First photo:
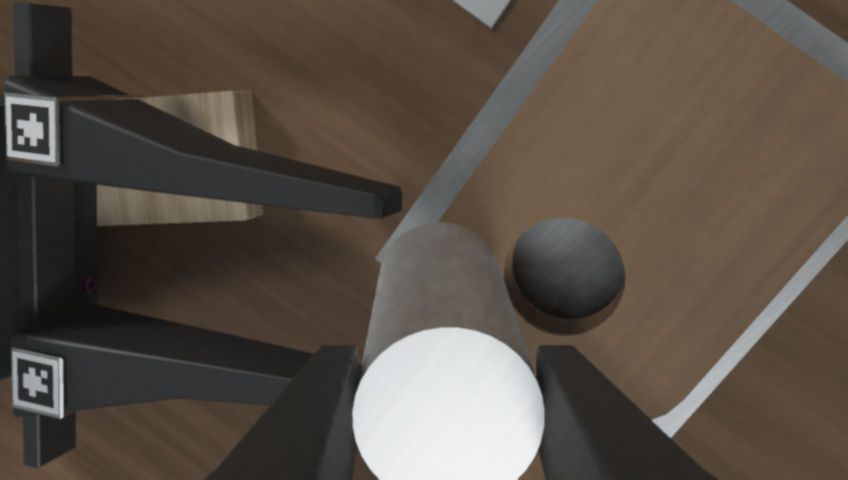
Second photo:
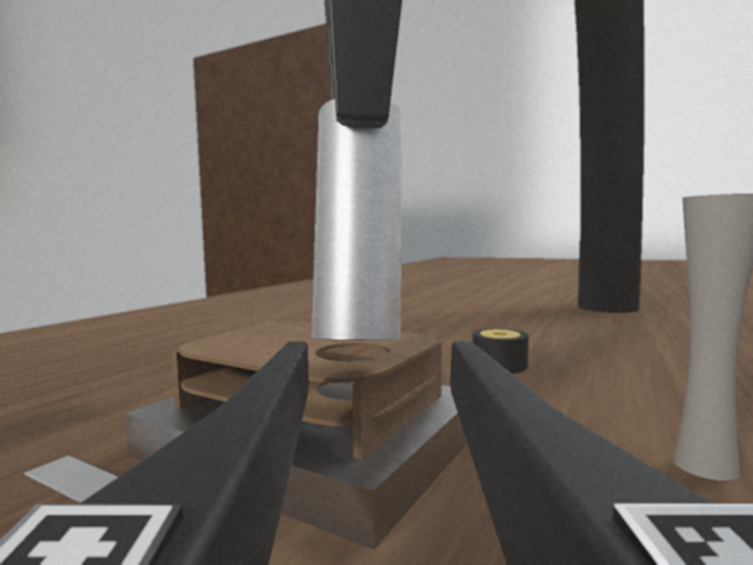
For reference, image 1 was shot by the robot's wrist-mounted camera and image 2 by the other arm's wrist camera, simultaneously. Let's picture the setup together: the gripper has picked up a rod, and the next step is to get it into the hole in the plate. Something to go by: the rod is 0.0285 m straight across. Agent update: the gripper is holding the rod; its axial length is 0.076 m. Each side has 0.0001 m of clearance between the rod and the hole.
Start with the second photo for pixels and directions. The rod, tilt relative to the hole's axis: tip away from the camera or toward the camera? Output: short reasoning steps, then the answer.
If it were straight, the rod would be seen about 77° from end-on
It's seen about 91° from end-on
Its rear end leans 91 - 77 = 14° away from the camera, so its tip points toward the camera
Answer: toward
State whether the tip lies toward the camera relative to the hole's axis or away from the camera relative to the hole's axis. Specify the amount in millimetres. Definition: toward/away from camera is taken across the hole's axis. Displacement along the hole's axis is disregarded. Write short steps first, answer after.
The second photo: tip at [356, 339], hole at [352, 351]
The first photo: tip at [440, 282], hole at [563, 277]
Let g be the gap along the axis, d the offset away from the second photo's camera, and s the offset to the right in the second photo
s ≈ 1.3 mm
In the second photo it looks 3.8 mm out along the axis: 0.97 g + 0.25 d = 3.8
In the first photo it looks -26.1 mm across the axis (right is positive): 0.96 d + 0.29 s = -26.1
Solving: g = 11.0 mm, d = -27.6 mm
Answer: toward, 27.6 mm
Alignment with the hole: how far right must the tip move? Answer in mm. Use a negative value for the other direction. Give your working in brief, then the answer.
Tip at [356, 339], hole at [352, 351]
Gap along the axis ≈ 11.0 mm
Pushed straight in, it lands at [356, 372]
Its miss has a component of 3.8 px right
Scale that way ≈ 2.82 px/mm
Offset = 3.8 / 2.82 = 1.3 mm
Answer: -1.3
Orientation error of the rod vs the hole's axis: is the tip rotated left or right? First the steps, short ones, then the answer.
Tip at [356, 339]
50 mm back along its center line: [359, 189]
If it were straight, that would be at [353, 182]
The difference has a component of 6.5 px right
At about 3.09 px/mm, that's 6.5 / 3.09 = 2.1 mm
Its rear end leans asin(2.1 / 50) = 2° that way, so its tip points left
Answer: left
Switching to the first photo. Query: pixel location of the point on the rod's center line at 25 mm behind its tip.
[442, 314]
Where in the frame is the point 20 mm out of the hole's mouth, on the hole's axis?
[556, 296]
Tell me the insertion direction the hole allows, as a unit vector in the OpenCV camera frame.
[0.23, -0.16, 0.96]
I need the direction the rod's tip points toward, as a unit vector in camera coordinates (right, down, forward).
[0.00, -0.22, 0.98]
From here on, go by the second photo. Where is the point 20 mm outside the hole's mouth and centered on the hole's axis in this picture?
[351, 299]
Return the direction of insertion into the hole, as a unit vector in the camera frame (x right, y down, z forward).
[0.02, 0.99, 0.11]
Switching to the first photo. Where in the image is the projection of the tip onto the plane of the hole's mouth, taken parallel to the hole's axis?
[449, 272]
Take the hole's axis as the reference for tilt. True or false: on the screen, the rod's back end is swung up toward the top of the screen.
False
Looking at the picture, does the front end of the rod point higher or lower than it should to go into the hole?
higher
